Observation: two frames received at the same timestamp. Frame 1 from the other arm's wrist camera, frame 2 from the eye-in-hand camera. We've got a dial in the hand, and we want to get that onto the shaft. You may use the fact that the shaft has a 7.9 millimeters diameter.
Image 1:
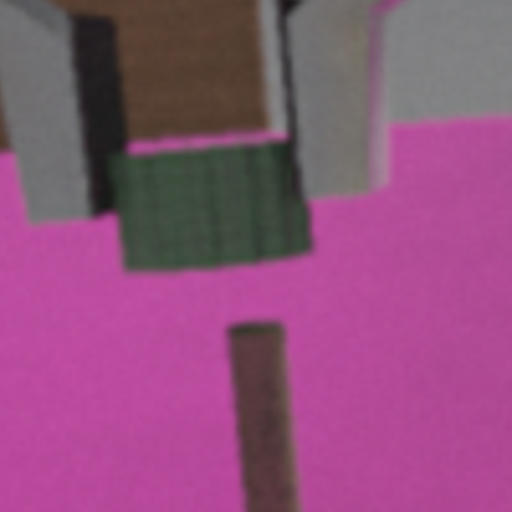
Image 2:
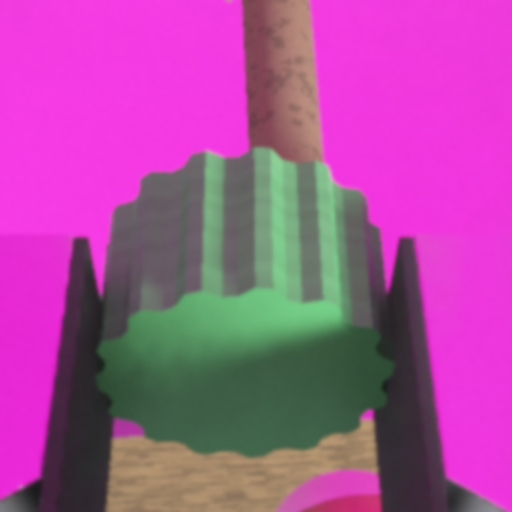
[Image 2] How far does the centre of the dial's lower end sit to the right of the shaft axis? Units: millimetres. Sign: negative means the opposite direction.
-5

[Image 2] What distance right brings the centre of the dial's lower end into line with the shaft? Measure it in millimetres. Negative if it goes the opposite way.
5
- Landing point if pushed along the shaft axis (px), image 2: (241, 182)
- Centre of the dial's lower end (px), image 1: (218, 262)
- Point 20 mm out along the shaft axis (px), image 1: (241, 177)
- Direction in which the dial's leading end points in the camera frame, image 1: [0.09, 0.97, 0.22]
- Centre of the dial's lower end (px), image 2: (243, 250)
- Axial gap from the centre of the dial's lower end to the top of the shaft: 8 mm
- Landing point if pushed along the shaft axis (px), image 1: (224, 319)

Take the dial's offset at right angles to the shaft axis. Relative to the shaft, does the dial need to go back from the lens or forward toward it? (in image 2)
Back from the lens, 5 mm.

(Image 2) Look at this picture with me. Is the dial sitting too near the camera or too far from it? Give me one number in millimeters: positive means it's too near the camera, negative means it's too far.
+5 mm
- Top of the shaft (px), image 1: (255, 327)
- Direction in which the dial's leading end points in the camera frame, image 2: [0.00, -0.83, 0.56]
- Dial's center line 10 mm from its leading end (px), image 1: (210, 186)

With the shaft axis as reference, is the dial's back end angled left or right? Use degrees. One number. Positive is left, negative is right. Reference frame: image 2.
1

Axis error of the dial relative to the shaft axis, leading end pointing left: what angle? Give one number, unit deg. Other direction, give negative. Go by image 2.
-1
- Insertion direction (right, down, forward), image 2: [-0.03, -0.90, 0.43]
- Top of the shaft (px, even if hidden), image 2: (288, 208)
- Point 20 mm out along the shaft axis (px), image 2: (300, 384)

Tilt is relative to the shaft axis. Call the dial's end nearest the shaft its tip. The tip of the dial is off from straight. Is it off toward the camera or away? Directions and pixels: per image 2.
away

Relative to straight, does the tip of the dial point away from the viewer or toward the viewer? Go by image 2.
away
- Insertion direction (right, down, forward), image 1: [0.08, 0.93, 0.37]

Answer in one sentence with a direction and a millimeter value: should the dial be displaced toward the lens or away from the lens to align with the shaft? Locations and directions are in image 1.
It should be displaced 5 mm toward the lens.

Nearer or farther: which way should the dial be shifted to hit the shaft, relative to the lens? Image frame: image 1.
Nearer
